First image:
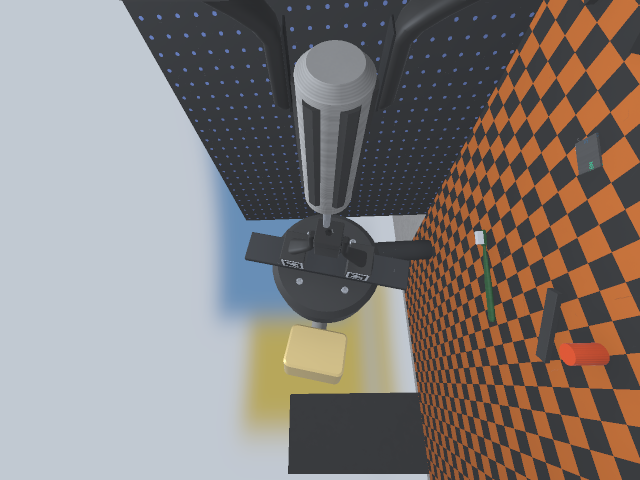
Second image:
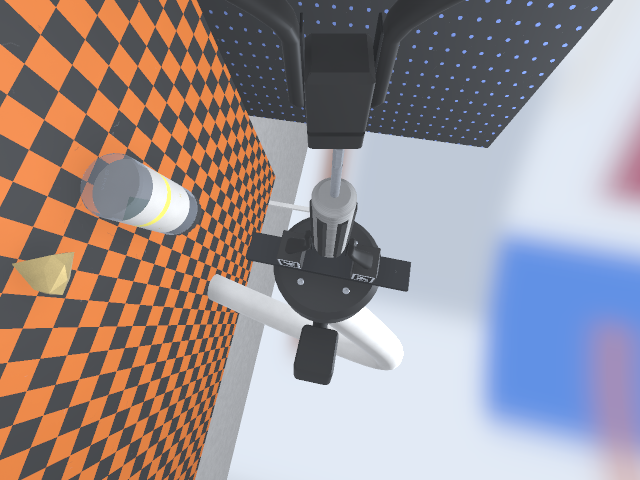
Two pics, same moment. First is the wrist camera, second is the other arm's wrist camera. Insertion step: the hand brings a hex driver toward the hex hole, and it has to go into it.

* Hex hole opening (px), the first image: (329, 232)
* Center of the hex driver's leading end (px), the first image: (326, 225)
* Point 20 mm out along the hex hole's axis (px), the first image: (330, 217)
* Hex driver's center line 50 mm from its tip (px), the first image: (329, 173)
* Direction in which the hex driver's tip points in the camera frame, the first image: [0.00, 0.34, 0.94]
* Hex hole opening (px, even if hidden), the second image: (334, 128)
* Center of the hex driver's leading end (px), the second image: (339, 146)
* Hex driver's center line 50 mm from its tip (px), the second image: (332, 212)
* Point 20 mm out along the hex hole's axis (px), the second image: (332, 167)
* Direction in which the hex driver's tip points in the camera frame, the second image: [0.00, -0.34, -0.94]
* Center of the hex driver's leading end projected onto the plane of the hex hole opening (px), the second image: (340, 127)
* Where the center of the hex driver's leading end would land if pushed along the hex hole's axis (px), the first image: (326, 231)
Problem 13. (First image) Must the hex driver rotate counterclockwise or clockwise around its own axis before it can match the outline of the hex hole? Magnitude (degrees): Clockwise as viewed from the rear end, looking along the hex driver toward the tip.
Counterclockwise, 4°
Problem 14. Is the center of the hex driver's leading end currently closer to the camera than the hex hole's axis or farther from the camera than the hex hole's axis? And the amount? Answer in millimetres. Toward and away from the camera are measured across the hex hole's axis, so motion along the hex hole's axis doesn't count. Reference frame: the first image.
Farther, 0.5 mm
